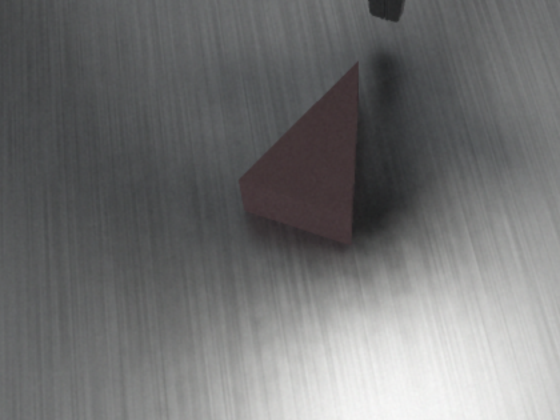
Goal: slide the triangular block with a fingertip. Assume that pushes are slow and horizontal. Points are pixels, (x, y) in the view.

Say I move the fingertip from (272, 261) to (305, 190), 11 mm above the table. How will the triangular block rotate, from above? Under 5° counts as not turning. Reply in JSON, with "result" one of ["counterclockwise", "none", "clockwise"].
{"result": "none"}
